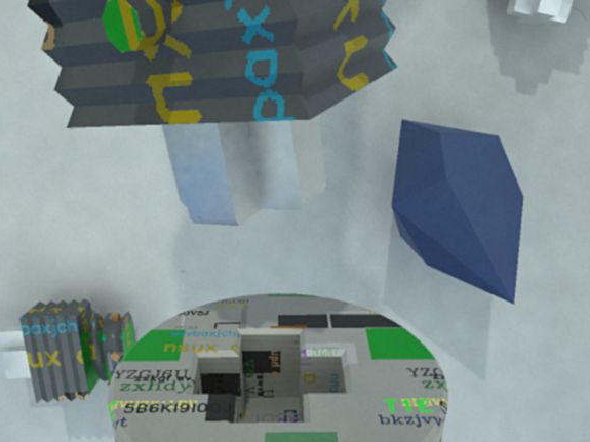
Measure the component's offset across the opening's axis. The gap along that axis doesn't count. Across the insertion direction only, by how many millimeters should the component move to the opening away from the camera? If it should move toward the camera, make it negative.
-14.2 mm

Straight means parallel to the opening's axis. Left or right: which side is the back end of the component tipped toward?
Left

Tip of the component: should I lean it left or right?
Left.

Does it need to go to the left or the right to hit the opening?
right

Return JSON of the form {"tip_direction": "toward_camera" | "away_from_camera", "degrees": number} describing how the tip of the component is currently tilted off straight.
{"tip_direction": "toward_camera", "degrees": 3}
